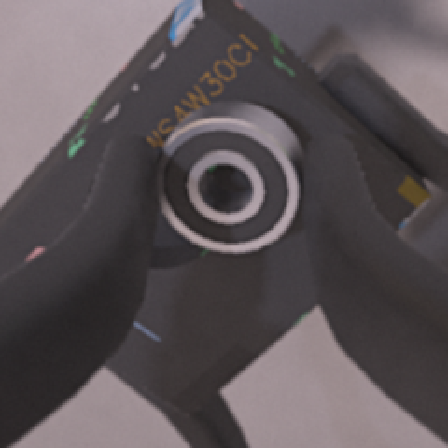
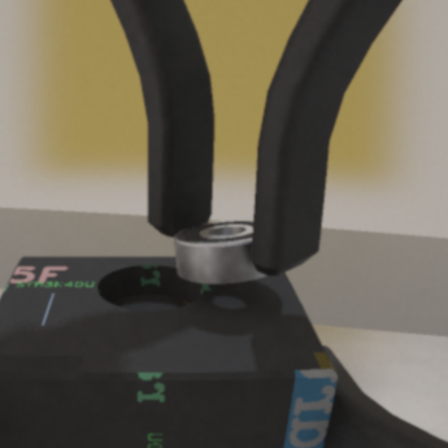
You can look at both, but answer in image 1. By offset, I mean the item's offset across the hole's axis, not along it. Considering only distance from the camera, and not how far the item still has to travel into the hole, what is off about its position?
It is too close to the camera

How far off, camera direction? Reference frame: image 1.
8.8 mm too close to the camera.

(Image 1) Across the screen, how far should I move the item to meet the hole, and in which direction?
8.9 mm to the left

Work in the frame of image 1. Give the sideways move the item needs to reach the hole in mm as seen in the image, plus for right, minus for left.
-8.9 mm

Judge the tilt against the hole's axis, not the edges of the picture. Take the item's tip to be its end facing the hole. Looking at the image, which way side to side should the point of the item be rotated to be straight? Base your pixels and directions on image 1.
Left

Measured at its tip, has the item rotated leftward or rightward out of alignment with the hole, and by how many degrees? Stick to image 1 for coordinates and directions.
Rightward, 10.4°
